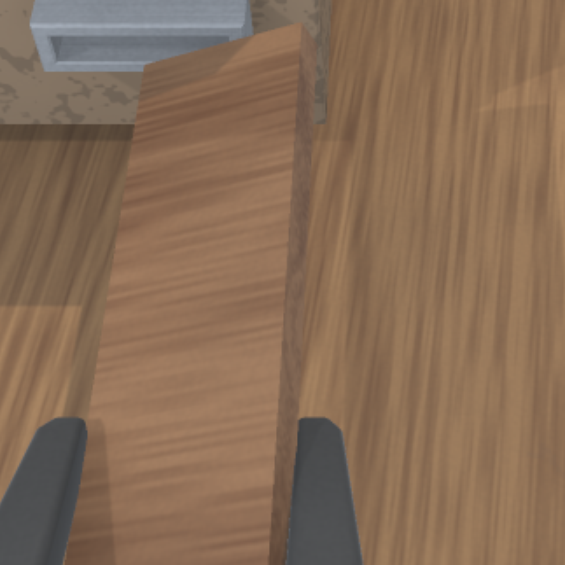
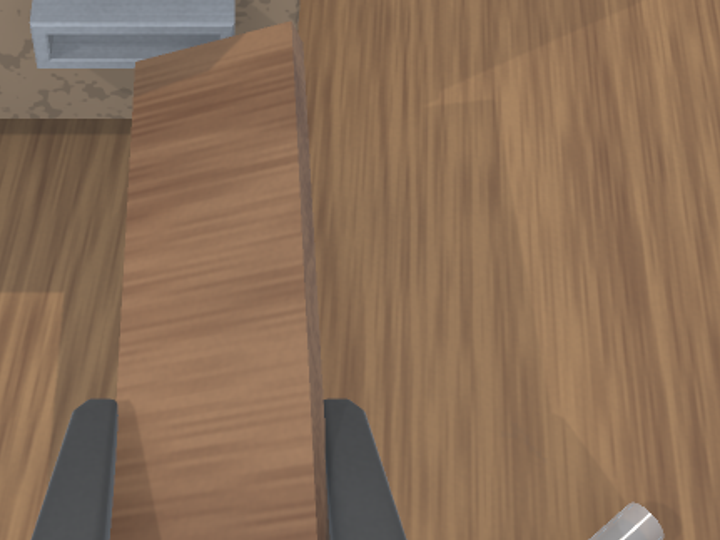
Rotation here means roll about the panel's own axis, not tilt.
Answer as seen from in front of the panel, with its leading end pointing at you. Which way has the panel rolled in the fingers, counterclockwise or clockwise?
Clockwise

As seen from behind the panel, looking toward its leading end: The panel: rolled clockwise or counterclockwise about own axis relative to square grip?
Counterclockwise

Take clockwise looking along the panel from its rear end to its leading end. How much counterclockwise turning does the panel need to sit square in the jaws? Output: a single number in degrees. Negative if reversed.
-22

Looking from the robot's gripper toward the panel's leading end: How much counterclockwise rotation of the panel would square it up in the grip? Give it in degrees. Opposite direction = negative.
-22
